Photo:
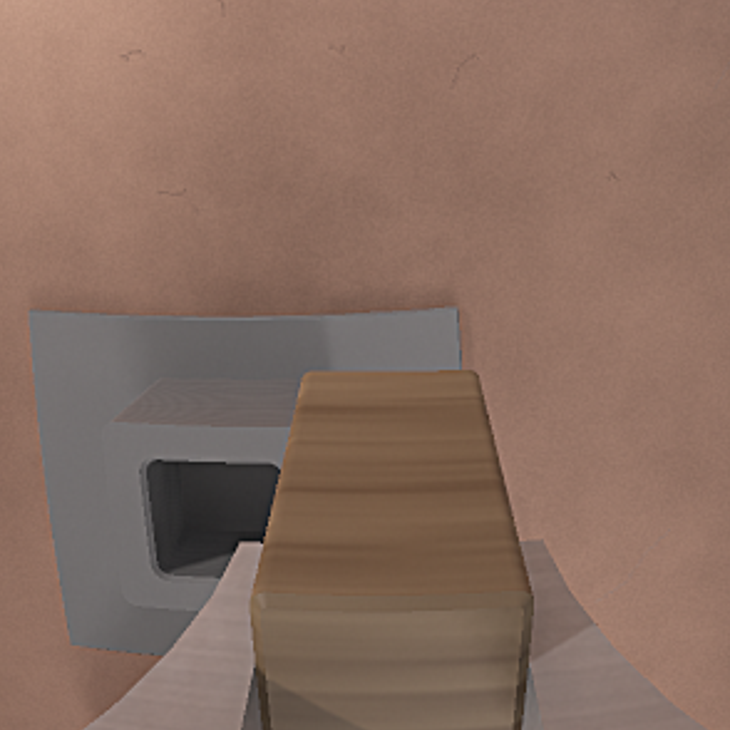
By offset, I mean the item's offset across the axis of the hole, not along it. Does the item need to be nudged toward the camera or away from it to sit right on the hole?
Away from it

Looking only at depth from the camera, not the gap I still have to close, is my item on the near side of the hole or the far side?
It's on the near side.

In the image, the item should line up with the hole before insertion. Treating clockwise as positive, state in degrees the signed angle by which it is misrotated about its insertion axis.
+3°

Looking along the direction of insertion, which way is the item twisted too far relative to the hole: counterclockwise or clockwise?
clockwise

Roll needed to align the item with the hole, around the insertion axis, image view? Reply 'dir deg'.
ccw 3

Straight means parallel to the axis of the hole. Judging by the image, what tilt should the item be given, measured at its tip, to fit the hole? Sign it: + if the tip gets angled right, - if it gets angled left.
4°

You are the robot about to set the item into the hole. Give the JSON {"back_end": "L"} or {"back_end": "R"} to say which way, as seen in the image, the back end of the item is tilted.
{"back_end": "R"}

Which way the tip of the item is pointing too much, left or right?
It points too much to the left.

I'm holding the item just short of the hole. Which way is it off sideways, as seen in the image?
Right.

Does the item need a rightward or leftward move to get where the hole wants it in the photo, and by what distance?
Leftward, 20.5 mm

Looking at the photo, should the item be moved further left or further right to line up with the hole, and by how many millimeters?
Further left, 20.5 mm

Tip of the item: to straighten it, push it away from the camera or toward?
Away
